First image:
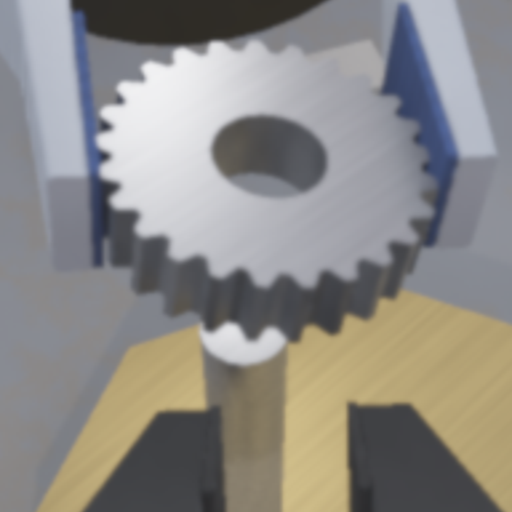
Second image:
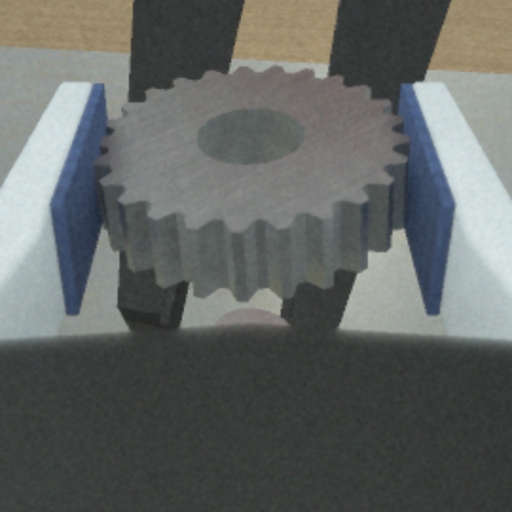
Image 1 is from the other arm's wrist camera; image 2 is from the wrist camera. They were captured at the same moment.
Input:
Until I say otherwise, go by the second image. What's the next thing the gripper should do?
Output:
Tilt the gripped cog's top 8 deg to the right and 3 deg further from the camera, pivoting on its bottom. Shift the gripped cog 2 mm to the right. Then push it straight on.
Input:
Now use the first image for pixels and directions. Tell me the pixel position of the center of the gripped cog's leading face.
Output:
(258, 214)
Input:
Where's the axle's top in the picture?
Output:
(244, 326)
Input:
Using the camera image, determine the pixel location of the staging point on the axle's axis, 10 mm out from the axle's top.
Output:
(243, 278)
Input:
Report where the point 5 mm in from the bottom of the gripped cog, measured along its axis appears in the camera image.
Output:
(264, 182)
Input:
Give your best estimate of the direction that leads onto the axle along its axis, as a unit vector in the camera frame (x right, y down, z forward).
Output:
[-0.01, 0.52, 0.85]
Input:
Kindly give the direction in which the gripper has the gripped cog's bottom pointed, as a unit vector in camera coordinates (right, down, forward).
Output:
[-0.14, 0.57, 0.81]
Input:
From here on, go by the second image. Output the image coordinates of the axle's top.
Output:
(253, 335)
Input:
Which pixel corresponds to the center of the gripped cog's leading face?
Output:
(254, 198)
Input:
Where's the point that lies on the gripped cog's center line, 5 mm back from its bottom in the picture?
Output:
(252, 164)
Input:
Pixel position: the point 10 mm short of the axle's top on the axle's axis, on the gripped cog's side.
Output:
(260, 277)
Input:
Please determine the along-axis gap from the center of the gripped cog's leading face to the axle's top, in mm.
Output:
22
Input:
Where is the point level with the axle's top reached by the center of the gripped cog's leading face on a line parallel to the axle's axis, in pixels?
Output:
(240, 333)
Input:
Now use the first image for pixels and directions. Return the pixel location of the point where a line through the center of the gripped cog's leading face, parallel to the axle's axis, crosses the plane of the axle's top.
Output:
(258, 326)
